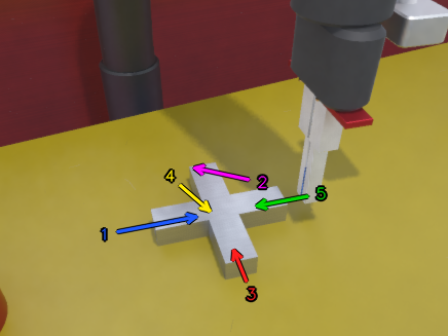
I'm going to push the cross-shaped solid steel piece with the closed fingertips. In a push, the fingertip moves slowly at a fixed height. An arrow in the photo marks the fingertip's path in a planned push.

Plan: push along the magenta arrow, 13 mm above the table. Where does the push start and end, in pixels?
From (248, 179) to (194, 167)

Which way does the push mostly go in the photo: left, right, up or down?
left

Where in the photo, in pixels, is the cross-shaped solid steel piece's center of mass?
(219, 215)

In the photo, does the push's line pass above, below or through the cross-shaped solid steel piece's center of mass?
Above it

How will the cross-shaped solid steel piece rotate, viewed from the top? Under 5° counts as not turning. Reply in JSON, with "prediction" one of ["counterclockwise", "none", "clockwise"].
{"prediction": "counterclockwise"}
